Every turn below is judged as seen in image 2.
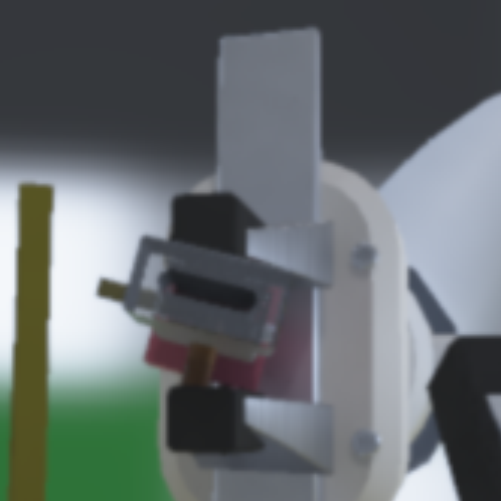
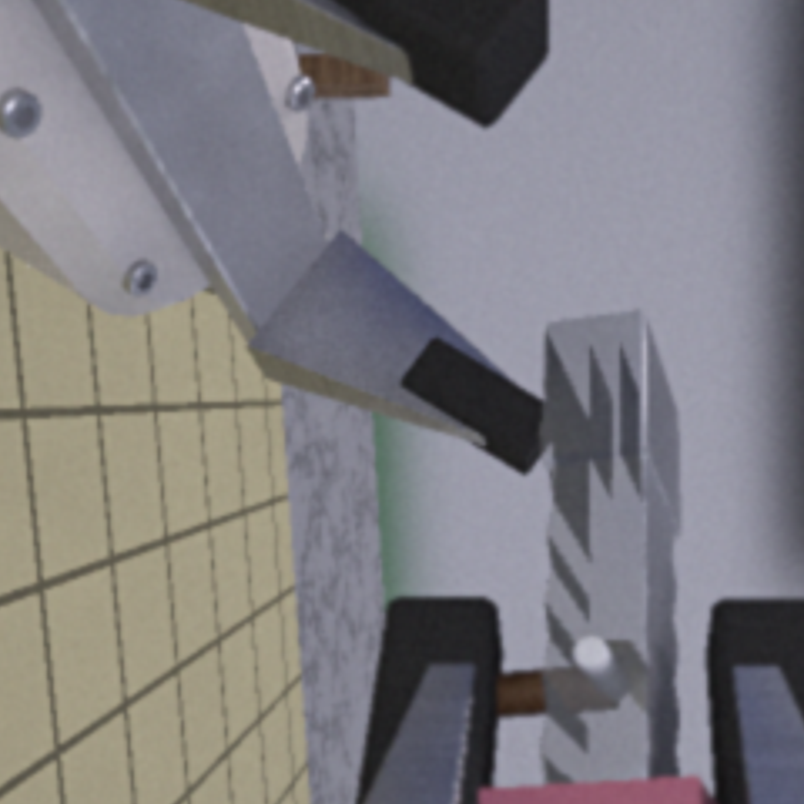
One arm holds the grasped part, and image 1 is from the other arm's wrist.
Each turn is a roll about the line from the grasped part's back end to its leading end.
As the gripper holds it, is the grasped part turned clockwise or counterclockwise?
counterclockwise
